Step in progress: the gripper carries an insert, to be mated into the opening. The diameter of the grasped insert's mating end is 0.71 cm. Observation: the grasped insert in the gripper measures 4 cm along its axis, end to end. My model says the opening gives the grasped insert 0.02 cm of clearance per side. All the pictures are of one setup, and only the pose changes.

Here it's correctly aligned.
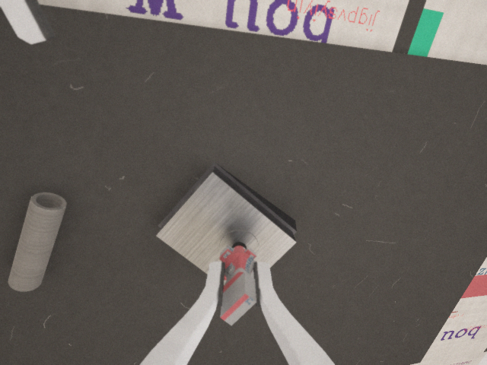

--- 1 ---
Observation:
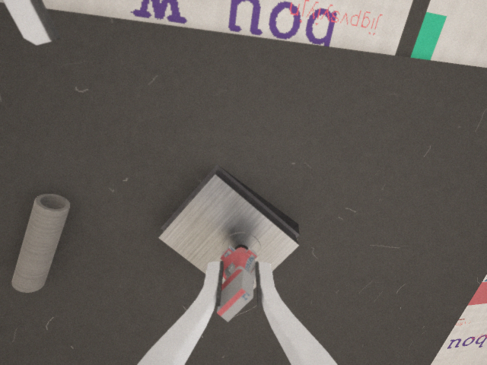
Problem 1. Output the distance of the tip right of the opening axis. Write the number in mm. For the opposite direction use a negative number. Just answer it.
0.0
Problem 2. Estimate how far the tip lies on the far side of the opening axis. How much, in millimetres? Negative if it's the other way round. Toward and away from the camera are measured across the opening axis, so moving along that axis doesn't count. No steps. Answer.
0.0
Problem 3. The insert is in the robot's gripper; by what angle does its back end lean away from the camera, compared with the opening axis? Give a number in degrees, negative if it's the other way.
-3
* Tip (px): (241, 254)
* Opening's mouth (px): (241, 251)

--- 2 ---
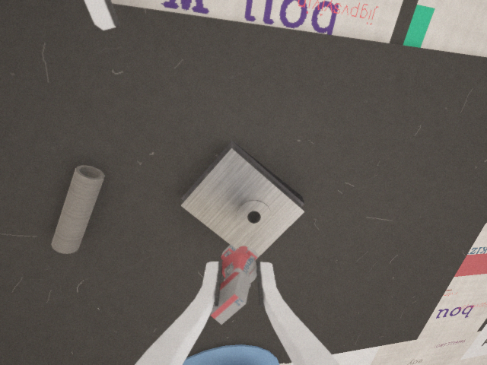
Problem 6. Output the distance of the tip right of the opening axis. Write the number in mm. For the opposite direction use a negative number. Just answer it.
-6.1
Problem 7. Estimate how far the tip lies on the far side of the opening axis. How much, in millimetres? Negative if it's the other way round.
6.5
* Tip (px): (243, 252)
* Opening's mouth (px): (254, 217)

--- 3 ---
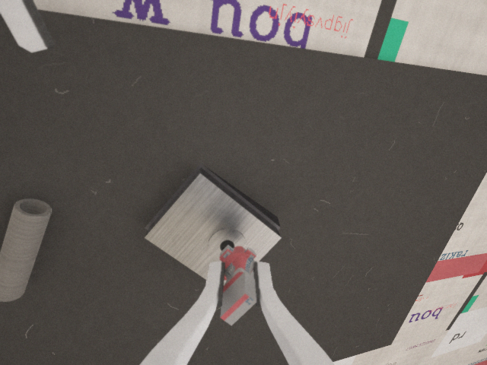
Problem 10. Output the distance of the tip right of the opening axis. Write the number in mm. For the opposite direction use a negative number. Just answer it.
5.3
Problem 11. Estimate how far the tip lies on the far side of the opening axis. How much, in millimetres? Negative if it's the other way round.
-0.8
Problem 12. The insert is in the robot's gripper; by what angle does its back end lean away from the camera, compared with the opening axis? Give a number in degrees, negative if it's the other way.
-1
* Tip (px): (239, 252)
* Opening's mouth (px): (227, 246)

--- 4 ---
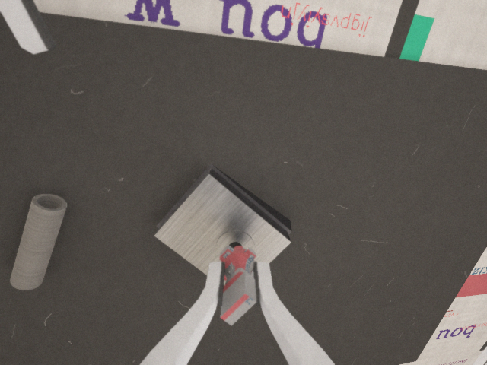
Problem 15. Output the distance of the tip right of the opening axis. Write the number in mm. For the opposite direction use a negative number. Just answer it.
1.9
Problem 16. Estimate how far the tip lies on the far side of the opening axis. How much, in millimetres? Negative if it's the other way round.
-1.8
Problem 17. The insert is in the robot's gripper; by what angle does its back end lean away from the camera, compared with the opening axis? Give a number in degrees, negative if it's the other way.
0
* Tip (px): (239, 252)
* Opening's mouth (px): (235, 248)

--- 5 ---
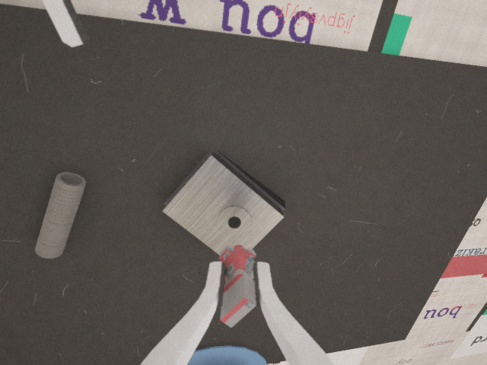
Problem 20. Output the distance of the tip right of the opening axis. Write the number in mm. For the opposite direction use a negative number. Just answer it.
2.8
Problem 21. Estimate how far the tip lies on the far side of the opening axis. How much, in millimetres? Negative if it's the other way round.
1.9
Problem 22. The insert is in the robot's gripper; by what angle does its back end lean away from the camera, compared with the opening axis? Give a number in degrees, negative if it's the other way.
2
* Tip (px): (238, 250)
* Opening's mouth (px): (234, 222)
